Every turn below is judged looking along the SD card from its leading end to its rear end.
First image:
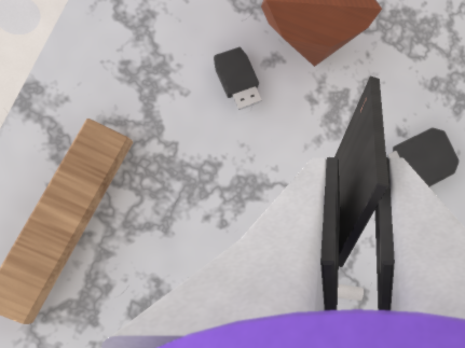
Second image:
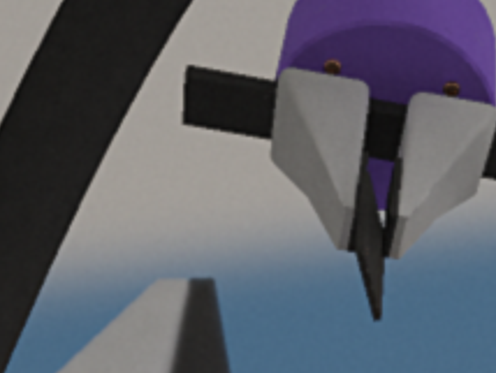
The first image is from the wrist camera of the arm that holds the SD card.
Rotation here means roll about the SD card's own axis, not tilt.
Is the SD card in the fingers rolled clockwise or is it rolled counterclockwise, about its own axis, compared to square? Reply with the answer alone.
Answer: Counterclockwise
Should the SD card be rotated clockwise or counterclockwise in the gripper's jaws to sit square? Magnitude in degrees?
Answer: 20° clockwise
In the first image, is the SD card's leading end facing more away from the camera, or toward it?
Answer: Away
